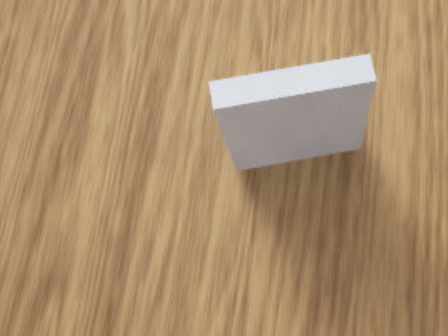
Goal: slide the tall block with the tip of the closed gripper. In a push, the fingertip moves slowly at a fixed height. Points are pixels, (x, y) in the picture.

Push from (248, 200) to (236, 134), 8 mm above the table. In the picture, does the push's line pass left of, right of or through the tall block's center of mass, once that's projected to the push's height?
Left of it

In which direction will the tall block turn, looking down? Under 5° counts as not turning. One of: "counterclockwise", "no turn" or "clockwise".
clockwise
